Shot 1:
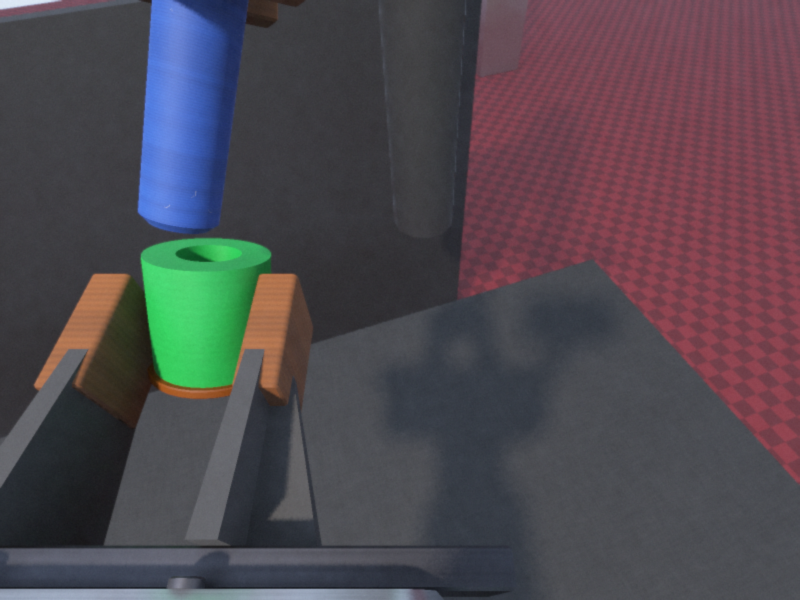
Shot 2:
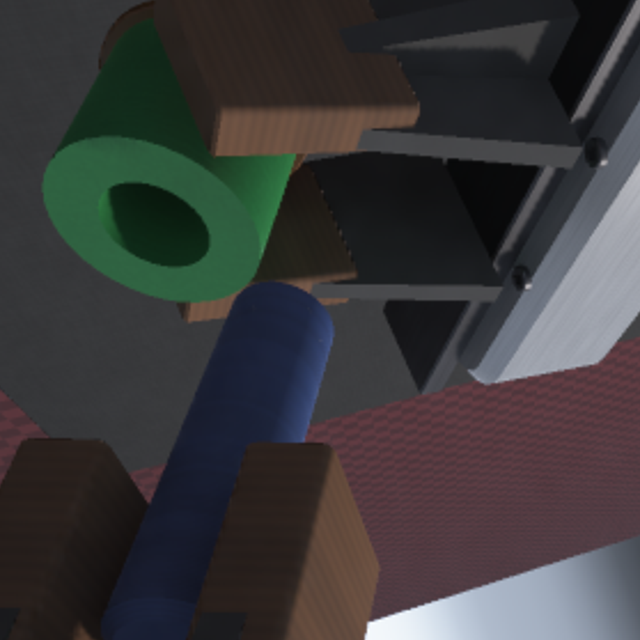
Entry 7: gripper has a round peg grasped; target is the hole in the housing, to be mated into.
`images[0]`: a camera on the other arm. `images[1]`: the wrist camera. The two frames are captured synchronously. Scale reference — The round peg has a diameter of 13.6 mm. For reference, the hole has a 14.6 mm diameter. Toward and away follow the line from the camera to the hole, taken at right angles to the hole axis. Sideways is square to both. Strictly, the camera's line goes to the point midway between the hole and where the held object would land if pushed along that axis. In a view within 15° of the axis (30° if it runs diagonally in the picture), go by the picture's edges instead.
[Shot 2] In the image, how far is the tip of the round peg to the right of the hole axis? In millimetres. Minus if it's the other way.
19.2

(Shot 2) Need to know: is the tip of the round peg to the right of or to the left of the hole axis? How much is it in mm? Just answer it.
19.2 mm right

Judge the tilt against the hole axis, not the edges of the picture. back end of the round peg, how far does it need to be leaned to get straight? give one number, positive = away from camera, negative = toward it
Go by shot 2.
+9°

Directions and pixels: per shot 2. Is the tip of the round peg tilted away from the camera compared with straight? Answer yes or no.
yes

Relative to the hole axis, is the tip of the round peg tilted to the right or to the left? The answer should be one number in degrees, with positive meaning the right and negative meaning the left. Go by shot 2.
2

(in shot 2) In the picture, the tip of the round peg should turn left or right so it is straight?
left
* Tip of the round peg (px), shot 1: [179, 224]
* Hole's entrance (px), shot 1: [209, 253]
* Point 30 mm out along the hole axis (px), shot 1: [201, 117]
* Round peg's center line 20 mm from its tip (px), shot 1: [190, 113]
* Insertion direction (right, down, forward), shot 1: [-0.10, 0.93, 0.36]
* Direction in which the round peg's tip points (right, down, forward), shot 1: [-0.26, 0.91, 0.33]
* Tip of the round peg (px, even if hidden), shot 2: [285, 317]
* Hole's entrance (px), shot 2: [154, 226]
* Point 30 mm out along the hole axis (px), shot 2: [84, 388]
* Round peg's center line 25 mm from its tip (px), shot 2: [243, 438]
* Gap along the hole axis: 11.1 mm
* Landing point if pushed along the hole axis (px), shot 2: [301, 263]
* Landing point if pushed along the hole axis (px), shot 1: [184, 280]
